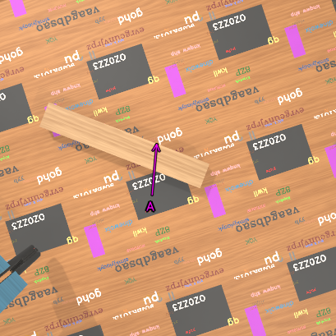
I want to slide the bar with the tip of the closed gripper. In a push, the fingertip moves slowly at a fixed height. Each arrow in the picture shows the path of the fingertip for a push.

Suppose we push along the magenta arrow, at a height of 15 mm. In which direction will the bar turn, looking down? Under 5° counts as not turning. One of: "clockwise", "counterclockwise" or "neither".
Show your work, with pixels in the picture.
The push goes from [152, 195] to [156, 144].
In the picture, it goes mostly up.
The center of mass is at [125, 145].
The push's line passes right of the center of mass.
Pushing up, right of the center of mass, turns it counterclockwise.
Answer: counterclockwise
